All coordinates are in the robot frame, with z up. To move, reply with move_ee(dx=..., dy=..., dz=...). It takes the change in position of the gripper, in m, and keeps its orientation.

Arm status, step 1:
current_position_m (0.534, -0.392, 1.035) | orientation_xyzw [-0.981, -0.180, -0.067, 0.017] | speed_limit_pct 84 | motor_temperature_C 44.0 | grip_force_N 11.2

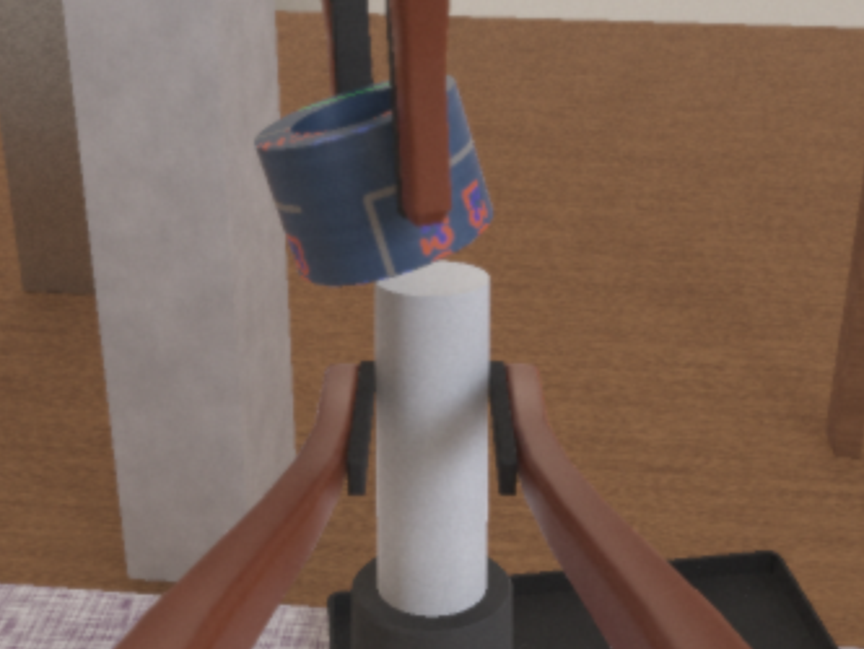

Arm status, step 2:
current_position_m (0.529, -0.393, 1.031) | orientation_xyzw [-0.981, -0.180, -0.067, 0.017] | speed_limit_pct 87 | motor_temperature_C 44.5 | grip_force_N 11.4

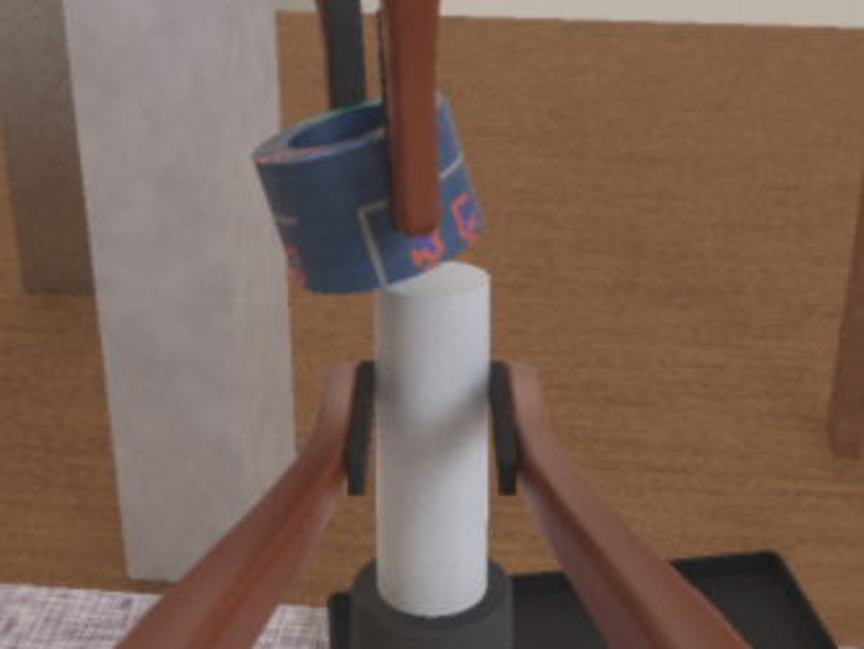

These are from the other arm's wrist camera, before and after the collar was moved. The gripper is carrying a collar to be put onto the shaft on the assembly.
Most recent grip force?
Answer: 11.4 N

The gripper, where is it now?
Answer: (0.529, -0.393, 1.031)

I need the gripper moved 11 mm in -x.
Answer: move_ee(dx=-0.011, dy=0.000, dz=0.000)
